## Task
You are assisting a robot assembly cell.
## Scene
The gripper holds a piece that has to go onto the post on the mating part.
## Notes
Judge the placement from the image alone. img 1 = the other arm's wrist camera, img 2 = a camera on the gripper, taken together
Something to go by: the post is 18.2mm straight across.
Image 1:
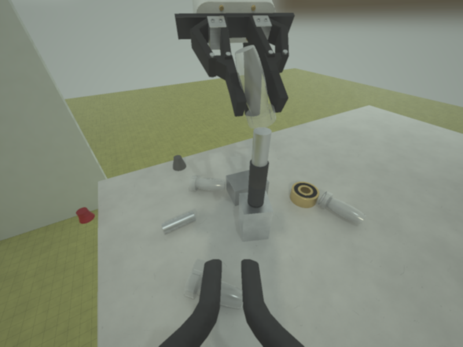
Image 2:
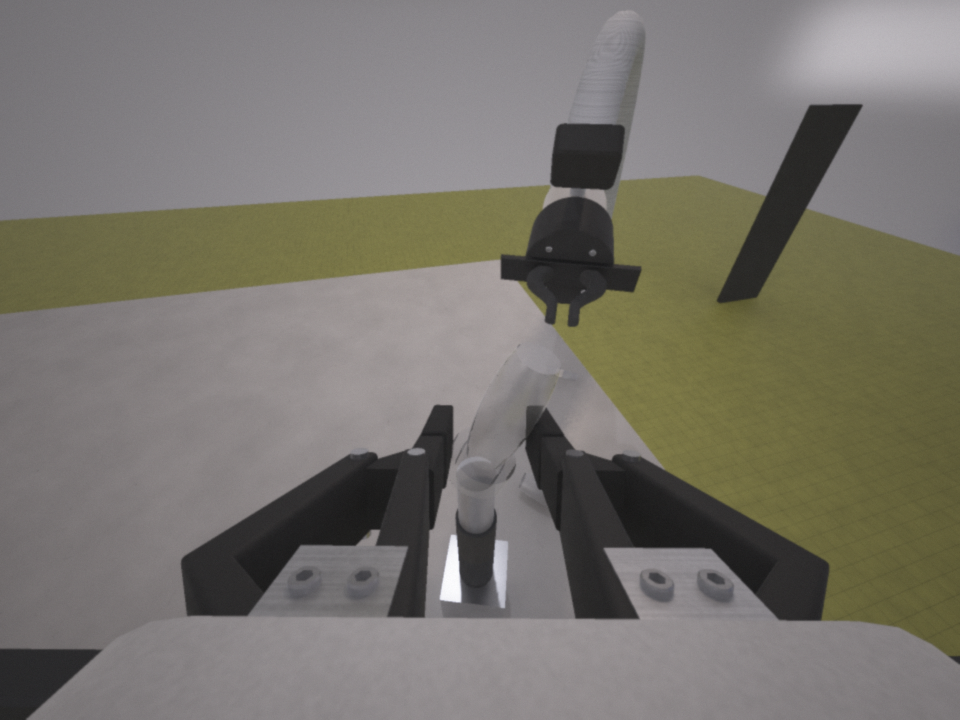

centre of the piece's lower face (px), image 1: (262, 121)
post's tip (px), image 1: (262, 131)
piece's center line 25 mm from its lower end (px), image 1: (256, 97)
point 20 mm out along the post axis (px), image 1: (264, 111)
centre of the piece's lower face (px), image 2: (476, 468)
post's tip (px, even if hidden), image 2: (476, 473)
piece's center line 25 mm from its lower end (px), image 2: (496, 432)
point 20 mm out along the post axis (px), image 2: (476, 445)
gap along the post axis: 0.0089 m
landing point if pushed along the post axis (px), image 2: (476, 480)
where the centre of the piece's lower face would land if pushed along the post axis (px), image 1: (261, 129)

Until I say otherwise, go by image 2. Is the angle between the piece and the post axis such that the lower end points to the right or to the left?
left

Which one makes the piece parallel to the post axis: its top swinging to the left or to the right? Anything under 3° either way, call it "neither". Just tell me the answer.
left

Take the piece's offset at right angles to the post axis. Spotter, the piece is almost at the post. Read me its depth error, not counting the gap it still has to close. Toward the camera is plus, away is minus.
+3.6 mm

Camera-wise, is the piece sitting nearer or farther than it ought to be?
nearer
